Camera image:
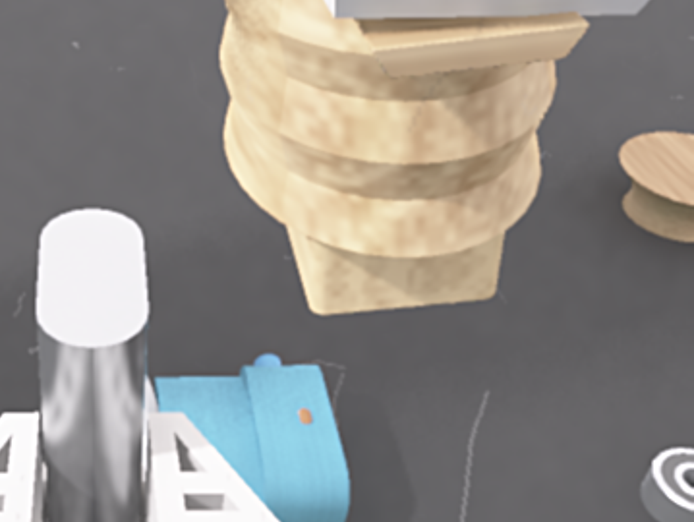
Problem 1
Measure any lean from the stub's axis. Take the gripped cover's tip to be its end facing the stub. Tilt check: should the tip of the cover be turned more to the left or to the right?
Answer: left
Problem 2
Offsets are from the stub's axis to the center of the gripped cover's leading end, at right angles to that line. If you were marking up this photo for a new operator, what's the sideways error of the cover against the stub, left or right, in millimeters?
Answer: Right, 26 mm
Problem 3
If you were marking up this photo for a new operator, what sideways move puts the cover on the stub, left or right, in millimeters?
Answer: Left, 26 mm
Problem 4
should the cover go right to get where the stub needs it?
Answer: no
